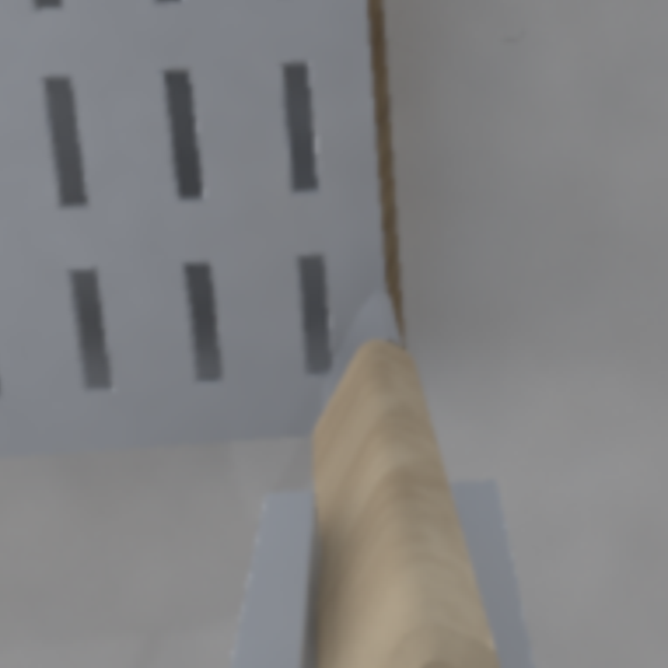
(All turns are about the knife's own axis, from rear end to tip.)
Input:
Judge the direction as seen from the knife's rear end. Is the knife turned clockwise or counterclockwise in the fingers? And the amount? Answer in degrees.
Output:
32° clockwise

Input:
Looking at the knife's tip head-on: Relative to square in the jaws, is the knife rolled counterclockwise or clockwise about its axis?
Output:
counterclockwise

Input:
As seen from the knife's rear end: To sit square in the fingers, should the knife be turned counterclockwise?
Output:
yes

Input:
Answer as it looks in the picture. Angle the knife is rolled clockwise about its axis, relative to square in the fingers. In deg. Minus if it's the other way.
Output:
32

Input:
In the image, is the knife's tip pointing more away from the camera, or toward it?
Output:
away
